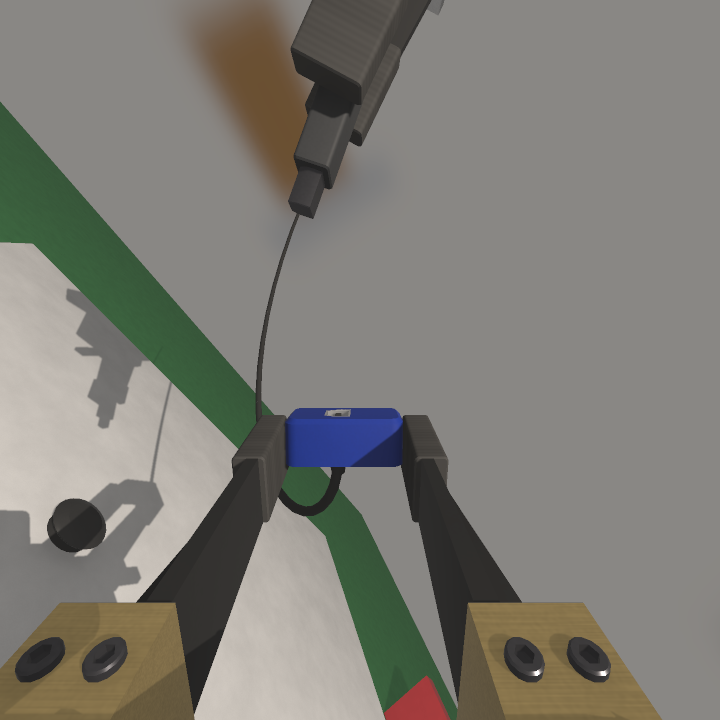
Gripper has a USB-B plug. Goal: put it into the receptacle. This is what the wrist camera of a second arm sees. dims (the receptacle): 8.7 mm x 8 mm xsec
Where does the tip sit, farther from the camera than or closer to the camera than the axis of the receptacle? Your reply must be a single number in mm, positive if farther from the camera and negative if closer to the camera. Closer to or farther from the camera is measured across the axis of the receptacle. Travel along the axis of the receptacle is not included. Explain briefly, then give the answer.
Tip at (300, 210), receptacle at (337, 413)
Gap along the axis ≈ 68.2 mm
Pushed straight in, it lands at (303, 423)
Its miss has a component of 9.0 px closer to the camera
Scale that way ≈ 0.74 px/mm
Offset = 9.0 / 0.74 = 12.2 mm
Final answer: -12.2
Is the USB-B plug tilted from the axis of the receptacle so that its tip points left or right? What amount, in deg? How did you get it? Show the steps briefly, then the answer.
Tip at (300, 210)
30 mm back along its center line: (331, 122)
If it were straight, that would be at (298, 108)
The difference has a component of 33.0 px right
At about 3.25 px/mm, that's 33.0 / 3.25 = 10.2 mm
Its rear end leans asin(10.2 / 30) = 20° that way, so its tip points left
Final answer: 20 degrees left
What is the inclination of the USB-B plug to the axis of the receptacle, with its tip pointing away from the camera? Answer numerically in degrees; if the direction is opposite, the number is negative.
-5
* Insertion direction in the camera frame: [0.00, 1.00, 0.10]
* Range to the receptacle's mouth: 13.0 cm
